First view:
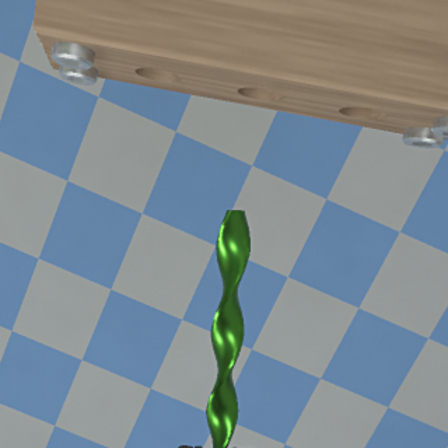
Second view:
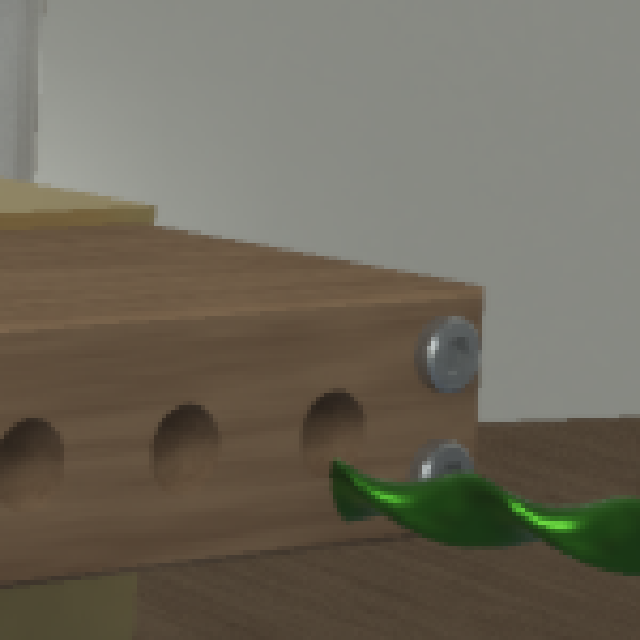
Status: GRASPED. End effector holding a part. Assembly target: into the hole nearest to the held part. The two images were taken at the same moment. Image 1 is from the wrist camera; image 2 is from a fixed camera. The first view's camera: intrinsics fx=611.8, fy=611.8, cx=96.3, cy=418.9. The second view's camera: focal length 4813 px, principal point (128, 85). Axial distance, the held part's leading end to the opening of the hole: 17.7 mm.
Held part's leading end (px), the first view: (235, 210)
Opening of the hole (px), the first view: (260, 94)
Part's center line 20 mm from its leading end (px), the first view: (227, 330)
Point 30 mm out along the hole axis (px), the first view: (217, 284)
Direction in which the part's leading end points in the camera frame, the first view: [0.01, -0.96, -0.27]
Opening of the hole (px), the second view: (185, 450)
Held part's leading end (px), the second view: (342, 489)
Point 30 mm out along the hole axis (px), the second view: (453, 513)
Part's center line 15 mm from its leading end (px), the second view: (502, 515)
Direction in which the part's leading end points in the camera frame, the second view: [-0.78, -0.08, 0.62]
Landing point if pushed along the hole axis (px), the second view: (188, 453)
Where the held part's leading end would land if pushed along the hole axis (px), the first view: (262, 95)
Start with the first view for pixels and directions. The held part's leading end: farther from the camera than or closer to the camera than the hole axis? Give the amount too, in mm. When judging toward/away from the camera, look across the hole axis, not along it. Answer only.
0.4 mm farther
